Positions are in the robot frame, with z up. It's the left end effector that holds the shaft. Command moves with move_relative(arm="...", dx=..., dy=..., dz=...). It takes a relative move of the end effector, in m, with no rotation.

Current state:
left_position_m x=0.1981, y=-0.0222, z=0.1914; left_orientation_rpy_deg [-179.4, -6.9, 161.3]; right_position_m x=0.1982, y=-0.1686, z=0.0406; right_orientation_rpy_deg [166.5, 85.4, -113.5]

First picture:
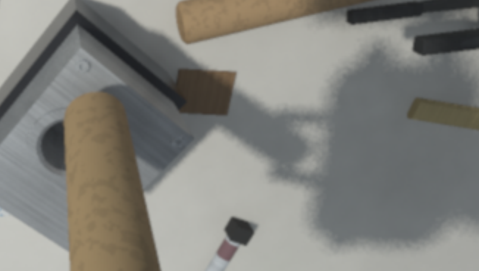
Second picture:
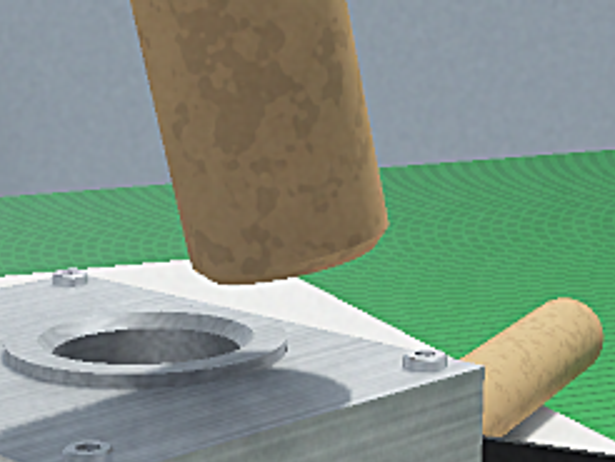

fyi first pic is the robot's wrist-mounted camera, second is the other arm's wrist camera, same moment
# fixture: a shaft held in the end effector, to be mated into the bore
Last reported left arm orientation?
[-179.4, -6.9, 161.3]

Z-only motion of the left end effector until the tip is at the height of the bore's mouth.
move_relative(arm="left", dx=0.0000, dy=0.0000, dz=-0.0129)

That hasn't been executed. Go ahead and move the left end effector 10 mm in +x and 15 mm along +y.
move_relative(arm="left", dx=0.0100, dy=0.0150, dz=0.0000)
